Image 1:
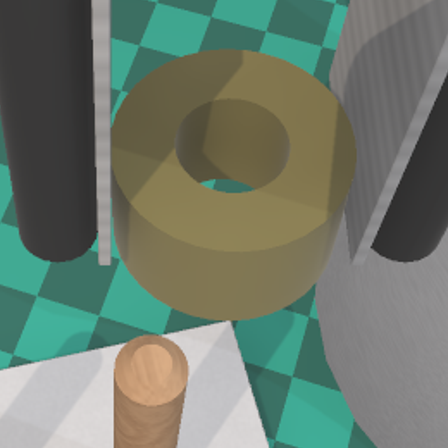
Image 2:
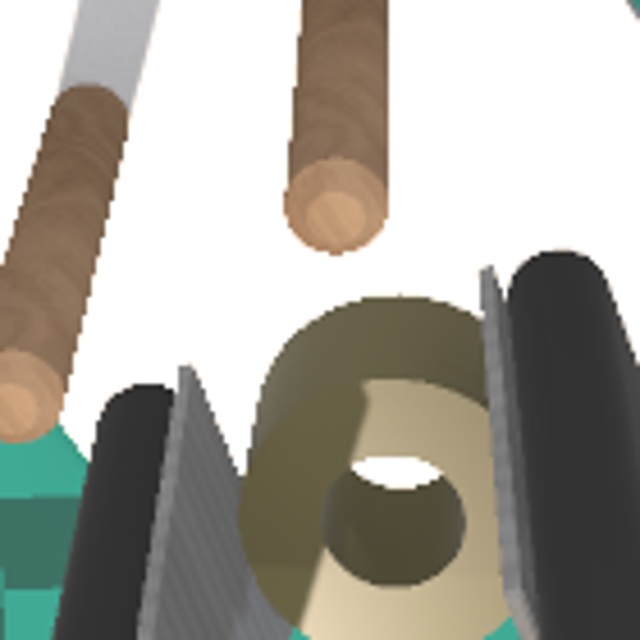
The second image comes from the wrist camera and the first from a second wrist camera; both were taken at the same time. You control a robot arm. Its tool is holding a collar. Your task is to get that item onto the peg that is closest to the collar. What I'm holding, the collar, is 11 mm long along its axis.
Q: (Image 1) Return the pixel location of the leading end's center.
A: (223, 222)
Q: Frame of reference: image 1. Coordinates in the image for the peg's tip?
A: (151, 363)
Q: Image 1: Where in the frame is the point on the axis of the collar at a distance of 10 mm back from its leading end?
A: (231, 153)
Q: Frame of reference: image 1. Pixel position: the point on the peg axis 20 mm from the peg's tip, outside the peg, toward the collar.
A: (158, 284)
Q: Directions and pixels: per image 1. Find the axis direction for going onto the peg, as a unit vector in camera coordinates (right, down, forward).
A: [0.00, 0.50, 0.87]
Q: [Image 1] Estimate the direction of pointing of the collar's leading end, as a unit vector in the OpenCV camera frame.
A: [0.02, 0.54, 0.84]
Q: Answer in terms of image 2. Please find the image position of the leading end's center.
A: (399, 425)
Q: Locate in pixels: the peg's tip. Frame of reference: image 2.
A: (335, 218)
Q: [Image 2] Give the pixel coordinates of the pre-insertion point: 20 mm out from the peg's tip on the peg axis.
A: (330, 354)
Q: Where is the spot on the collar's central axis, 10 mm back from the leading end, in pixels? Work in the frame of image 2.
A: (393, 511)
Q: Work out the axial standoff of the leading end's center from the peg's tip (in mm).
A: 31.9 mm
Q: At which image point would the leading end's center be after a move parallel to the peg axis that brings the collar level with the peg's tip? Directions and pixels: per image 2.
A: (396, 196)
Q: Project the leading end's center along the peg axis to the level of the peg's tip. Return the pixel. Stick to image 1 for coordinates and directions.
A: (198, 362)
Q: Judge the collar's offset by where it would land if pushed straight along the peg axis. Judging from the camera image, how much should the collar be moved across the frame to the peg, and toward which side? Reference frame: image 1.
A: 4.9 mm toward the left
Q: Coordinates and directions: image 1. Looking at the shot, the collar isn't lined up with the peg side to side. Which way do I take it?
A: Left
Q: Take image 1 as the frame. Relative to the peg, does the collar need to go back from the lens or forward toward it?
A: Forward toward the lens, 0.9 mm.
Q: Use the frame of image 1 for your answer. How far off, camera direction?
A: 0.9 mm too far from the camera.
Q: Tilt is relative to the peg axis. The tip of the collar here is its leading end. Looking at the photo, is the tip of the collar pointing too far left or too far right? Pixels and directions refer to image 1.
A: It's pointing too far right.
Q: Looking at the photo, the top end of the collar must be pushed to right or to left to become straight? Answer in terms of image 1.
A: right
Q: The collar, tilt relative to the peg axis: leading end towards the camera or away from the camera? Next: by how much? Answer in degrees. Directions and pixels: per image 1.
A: Towards, 3 deg
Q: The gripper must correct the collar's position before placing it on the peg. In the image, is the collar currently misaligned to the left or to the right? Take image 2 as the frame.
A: To the right
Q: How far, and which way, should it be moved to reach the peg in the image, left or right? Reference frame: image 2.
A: 4.6 mm left
